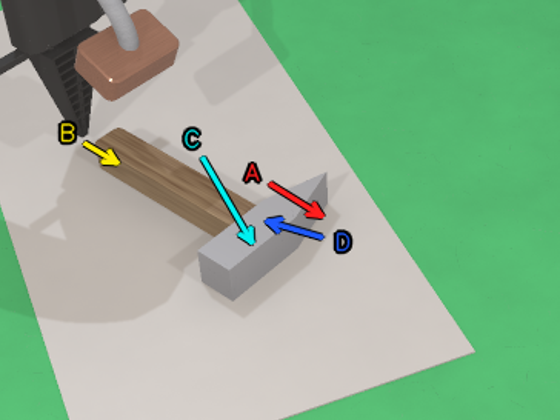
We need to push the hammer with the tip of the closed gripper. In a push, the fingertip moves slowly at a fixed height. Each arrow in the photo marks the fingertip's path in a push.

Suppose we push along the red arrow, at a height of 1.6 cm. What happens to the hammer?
It slides, and turns clockwise by about 30° (seen from above).
